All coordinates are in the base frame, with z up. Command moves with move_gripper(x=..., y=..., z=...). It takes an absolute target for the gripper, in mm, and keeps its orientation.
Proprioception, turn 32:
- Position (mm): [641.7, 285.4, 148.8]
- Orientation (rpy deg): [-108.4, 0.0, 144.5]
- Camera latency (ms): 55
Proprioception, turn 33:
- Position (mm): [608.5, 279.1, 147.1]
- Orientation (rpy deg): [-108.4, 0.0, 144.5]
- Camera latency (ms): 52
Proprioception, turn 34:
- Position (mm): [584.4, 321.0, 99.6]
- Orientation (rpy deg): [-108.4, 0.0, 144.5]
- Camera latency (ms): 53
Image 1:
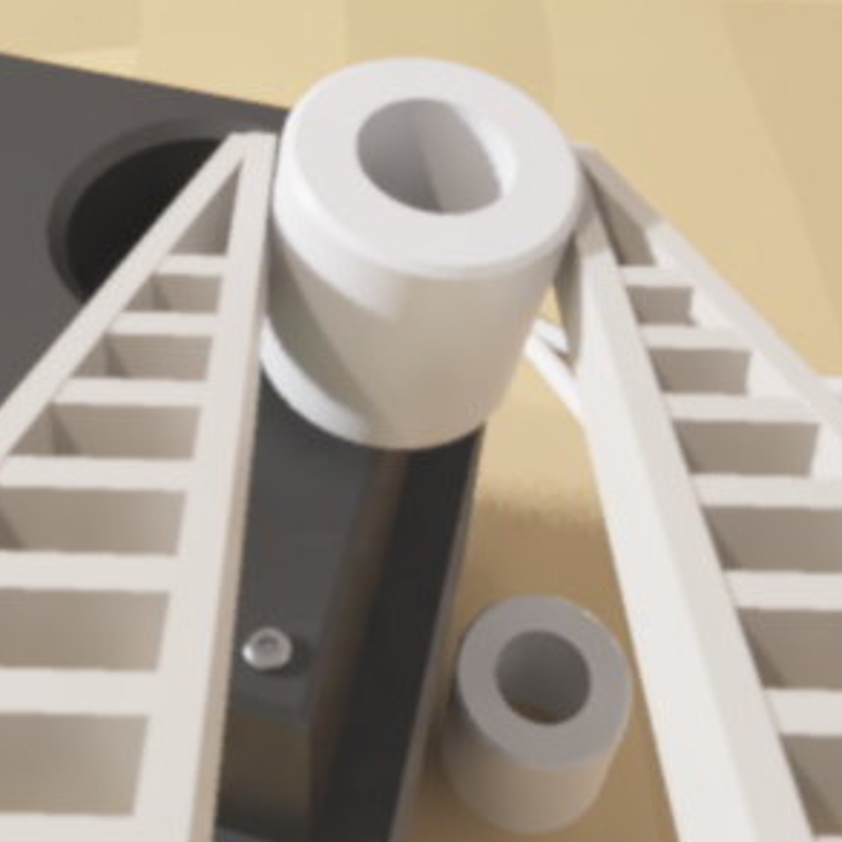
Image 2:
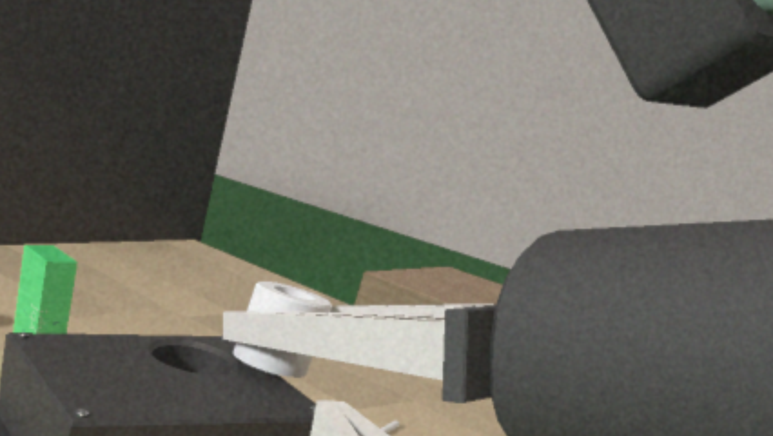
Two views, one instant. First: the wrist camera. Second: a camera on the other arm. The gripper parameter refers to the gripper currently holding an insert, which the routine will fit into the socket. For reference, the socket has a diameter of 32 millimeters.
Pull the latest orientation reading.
[-108.4, 0.0, 144.5]

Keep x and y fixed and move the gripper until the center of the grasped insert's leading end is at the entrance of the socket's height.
move_gripper(x=584.4, y=321.0, z=96.9)
